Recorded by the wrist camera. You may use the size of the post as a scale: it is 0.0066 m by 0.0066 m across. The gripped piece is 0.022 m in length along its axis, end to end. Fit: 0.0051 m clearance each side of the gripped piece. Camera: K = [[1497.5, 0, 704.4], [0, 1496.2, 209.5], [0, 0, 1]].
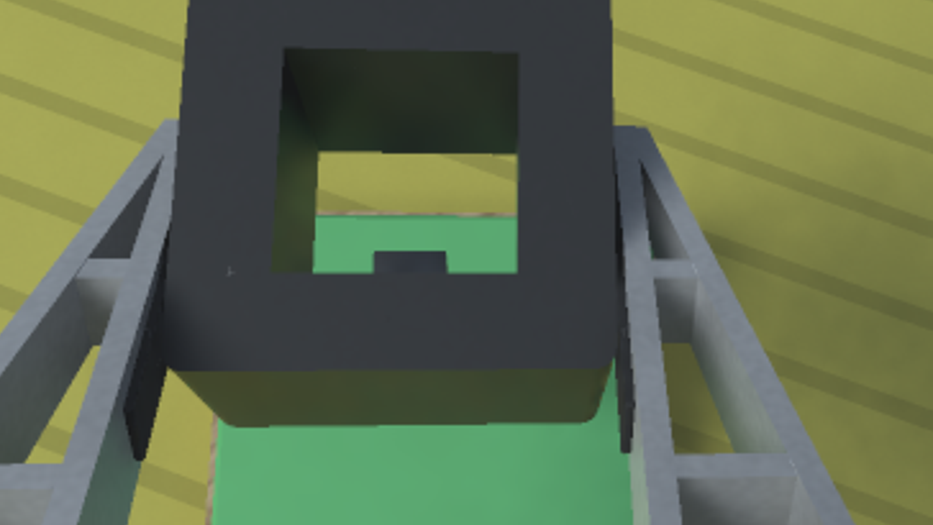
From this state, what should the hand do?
It's lined up and straight, so slide it straight on.
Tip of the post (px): (409, 285)
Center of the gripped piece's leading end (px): (416, 246)
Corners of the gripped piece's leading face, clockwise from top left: (241, 76), (594, 83), (598, 423), (217, 428)
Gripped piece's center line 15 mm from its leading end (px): (405, 189)
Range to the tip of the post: 14.0 cm
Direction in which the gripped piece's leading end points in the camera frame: [-0.13, 0.31, 0.94]
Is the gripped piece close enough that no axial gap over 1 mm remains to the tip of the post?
No
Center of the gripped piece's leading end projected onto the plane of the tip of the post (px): (423, 282)
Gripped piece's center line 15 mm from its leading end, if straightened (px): (405, 189)
